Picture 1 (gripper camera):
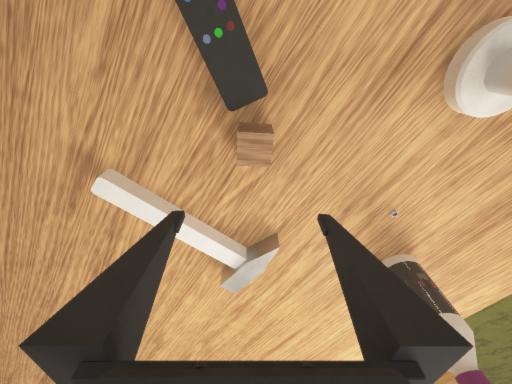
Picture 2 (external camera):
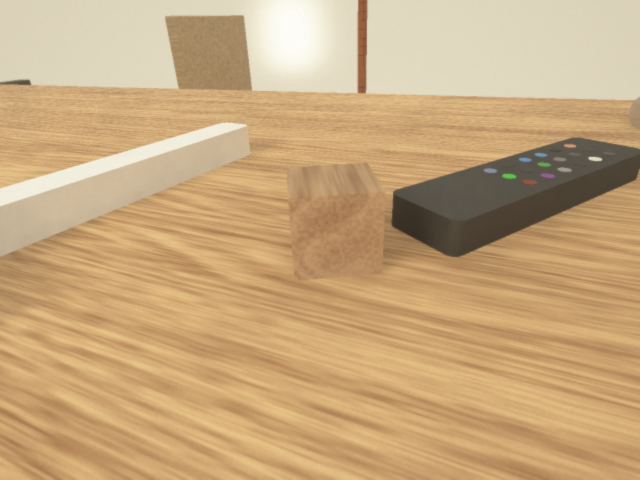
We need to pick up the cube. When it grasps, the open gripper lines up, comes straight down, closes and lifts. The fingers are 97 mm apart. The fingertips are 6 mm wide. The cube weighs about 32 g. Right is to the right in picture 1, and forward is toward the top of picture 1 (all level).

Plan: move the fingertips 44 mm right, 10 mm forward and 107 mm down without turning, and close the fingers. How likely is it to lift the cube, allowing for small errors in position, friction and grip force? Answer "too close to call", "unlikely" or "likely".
unlikely
